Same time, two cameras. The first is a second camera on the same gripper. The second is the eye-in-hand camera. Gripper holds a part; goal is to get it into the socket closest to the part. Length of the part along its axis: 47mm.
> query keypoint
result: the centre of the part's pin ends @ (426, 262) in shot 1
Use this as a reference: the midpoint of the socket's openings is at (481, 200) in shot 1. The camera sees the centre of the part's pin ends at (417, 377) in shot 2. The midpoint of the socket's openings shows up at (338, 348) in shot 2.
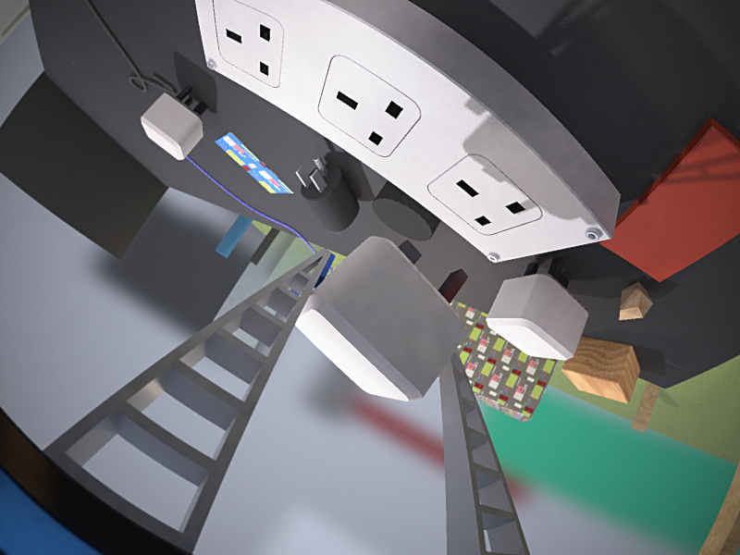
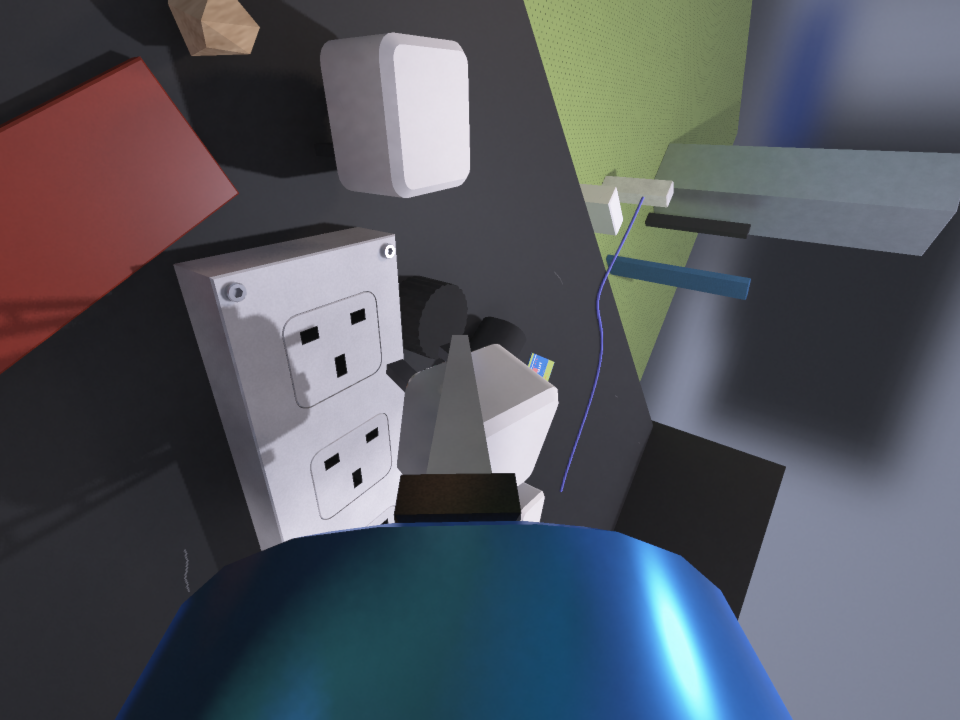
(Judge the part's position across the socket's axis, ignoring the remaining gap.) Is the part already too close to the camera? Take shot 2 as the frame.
No
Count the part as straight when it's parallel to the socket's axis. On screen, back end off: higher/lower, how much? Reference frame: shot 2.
Lower, 17.2°
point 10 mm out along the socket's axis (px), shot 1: (471, 219)
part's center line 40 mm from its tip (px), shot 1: (359, 341)
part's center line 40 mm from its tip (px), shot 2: (491, 447)
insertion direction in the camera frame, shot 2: [-0.82, -0.28, 0.50]
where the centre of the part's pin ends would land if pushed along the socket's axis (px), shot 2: (356, 352)
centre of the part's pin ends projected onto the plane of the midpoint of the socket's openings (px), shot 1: (461, 198)
